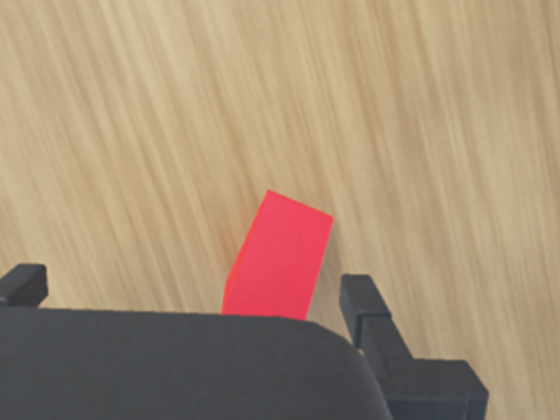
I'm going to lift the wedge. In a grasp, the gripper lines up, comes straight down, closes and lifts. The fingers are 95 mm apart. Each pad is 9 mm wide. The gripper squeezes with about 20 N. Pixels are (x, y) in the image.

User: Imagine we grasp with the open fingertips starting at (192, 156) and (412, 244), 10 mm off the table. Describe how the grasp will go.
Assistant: The fingers miss it, and close on air.
